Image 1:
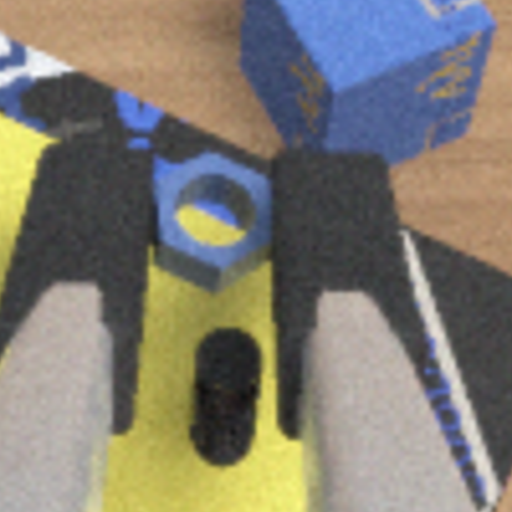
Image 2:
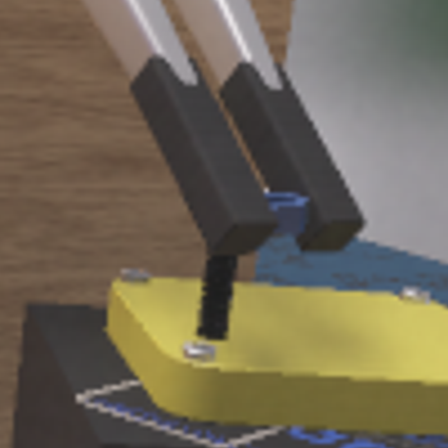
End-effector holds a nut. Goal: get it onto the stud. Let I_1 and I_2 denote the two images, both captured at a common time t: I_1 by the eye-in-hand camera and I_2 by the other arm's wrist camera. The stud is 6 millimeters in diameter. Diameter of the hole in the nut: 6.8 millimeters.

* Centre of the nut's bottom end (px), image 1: x=206, y=237
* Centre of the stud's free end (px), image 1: x=229, y=357
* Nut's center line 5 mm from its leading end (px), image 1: x=215, y=209
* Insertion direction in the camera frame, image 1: [-0.03, 0.53, 0.84]
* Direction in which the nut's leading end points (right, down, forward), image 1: [-0.15, 0.54, 0.83]
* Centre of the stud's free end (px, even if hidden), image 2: x=225, y=234
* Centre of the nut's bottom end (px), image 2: x=274, y=229
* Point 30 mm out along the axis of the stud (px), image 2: x=249, y=57
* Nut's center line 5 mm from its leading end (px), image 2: x=276, y=200
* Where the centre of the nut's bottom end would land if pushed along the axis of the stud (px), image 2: x=272, y=245
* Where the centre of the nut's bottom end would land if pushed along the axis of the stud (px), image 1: x=206, y=252
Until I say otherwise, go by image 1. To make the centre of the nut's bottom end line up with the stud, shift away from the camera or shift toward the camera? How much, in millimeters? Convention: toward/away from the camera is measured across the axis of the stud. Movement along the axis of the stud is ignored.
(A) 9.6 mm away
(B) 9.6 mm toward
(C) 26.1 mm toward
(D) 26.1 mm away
B
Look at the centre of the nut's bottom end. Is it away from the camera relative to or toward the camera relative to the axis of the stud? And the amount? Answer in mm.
Away, 9.6 mm
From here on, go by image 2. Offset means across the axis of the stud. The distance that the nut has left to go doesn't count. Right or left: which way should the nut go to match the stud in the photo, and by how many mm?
Left, 8.2 mm
